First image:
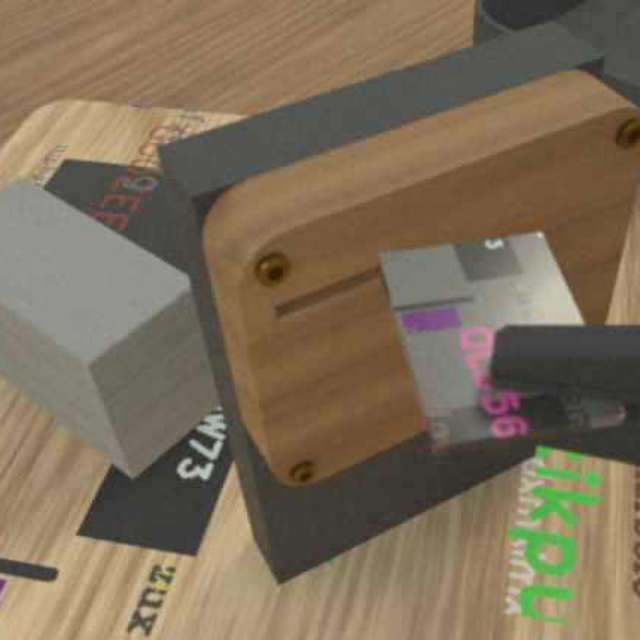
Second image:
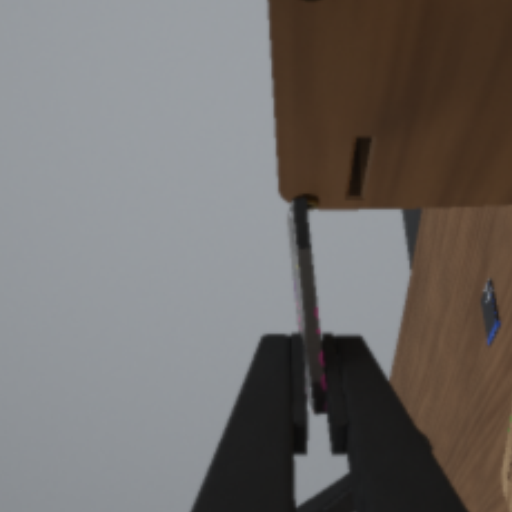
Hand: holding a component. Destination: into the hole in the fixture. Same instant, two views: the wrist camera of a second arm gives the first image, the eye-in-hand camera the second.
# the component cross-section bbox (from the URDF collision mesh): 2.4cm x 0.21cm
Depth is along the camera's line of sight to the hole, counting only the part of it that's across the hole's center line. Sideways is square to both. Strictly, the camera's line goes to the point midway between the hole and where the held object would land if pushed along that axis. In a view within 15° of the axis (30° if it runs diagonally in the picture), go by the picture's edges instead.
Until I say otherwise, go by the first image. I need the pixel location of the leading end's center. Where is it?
x=459, y=247
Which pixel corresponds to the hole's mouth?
x=351, y=286
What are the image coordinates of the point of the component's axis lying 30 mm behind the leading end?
x=526, y=422
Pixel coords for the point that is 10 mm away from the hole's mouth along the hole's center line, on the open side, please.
x=383, y=325
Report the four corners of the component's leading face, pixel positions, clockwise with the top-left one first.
x=377, y=253, x=541, y=231, x=538, y=241, x=376, y=263
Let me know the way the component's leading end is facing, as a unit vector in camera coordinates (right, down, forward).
[-0.22, -0.78, 0.58]
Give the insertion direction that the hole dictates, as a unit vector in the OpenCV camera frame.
[-0.49, -0.63, 0.60]
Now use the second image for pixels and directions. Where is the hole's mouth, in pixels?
x=359, y=171
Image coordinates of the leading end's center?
x=295, y=207
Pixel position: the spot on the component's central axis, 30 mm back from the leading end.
x=314, y=390
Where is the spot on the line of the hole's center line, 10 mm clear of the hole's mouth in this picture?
x=361, y=221
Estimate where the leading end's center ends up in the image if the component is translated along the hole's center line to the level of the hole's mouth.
x=295, y=141
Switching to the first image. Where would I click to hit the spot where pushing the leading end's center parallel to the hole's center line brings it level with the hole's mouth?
x=415, y=201
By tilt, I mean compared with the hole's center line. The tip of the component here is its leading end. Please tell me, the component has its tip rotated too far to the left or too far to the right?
Too far to the right.
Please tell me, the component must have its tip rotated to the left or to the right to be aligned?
To the left.
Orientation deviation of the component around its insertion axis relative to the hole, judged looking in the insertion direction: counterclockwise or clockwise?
clockwise
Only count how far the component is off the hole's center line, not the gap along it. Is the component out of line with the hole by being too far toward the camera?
Yes
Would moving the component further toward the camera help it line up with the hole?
No
